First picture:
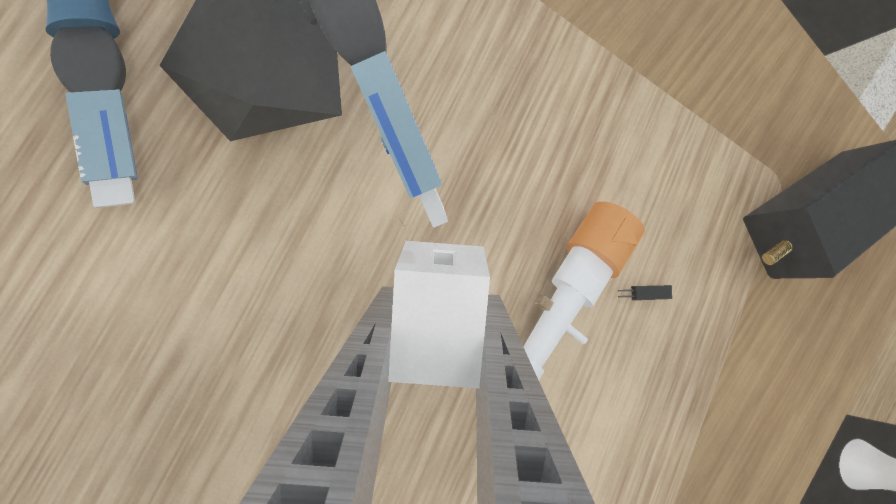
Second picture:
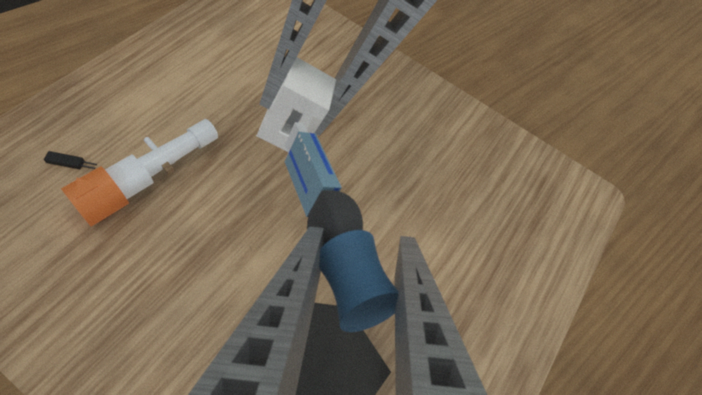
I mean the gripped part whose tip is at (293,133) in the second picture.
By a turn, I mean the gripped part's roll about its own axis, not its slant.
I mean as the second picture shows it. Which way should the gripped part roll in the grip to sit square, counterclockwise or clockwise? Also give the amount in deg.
Counterclockwise, 24.7 degrees
